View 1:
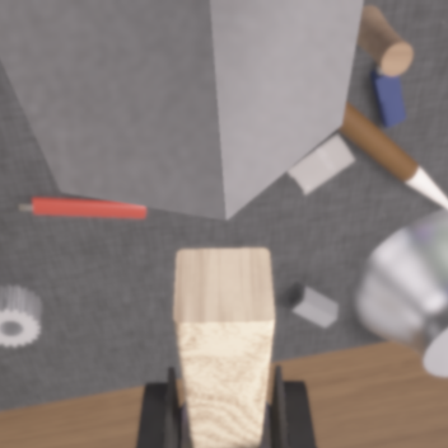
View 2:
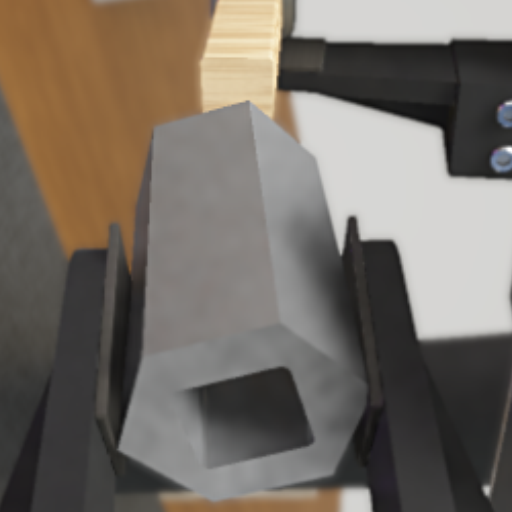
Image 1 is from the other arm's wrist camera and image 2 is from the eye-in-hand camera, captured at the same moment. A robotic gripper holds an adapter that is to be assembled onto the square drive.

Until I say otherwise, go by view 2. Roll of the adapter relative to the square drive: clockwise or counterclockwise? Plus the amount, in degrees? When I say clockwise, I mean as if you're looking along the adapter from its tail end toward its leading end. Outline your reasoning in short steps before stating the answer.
Across its leading end, its midline runs from (141, 202) to (310, 157)
Matched to the square drive, that would run from (136, 184) to (312, 175)
So it's rolled about 14° counterclockwise
Answer: 14° counterclockwise

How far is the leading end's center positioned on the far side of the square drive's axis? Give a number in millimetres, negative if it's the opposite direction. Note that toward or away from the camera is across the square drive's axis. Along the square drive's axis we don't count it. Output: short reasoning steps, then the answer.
View 2: leading end at (224, 180), square drive at (237, 91)
View 1: leading end at (185, 107), square drive at (223, 283)
Let g be the gap along the axis, d the offset away from view 2's camera, and s the offset to the right in view 2
s ≈ 0.3 mm
In view 2 it looks 10.2 mm out along the axis: 0.43 g + 0.9 d = 10.2
In view 1 it looks 12.2 mm out along the axis: 0.65 g + 0.13 d - 0.74 s = 12.2
Solving: g = 18.6 mm, d = 2.4 mm
Answer: 2.4

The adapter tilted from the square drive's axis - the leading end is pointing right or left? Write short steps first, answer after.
Leading end at (224, 180)
30 mm back along its center line: (240, 372)
If it were straight, that would be at (194, 361)
The difference has a component of 47.2 px right
At about 11.67 px/mm, that's 47.2 / 11.67 = 4.0 mm
Its tail end leans asin(4.0 / 30) = 8° that way, so its leading end points left
Answer: left

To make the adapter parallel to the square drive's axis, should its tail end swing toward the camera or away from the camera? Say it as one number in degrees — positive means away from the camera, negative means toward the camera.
-1
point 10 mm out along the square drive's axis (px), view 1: (222, 204)
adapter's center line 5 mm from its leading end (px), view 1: (175, 38)
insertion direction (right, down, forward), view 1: [0.01, 0.57, 0.82]
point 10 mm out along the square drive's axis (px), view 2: (231, 126)
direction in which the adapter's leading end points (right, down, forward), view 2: [-0.06, -0.56, 0.83]
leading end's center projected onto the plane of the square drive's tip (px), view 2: (236, 108)
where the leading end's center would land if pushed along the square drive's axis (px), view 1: (198, 283)

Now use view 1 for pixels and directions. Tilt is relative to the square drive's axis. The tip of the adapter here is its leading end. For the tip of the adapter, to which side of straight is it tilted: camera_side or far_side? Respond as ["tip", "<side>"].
["tip", "far_side"]

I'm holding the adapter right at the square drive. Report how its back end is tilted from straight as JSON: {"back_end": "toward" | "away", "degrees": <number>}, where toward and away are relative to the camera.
{"back_end": "toward", "degrees": 7}
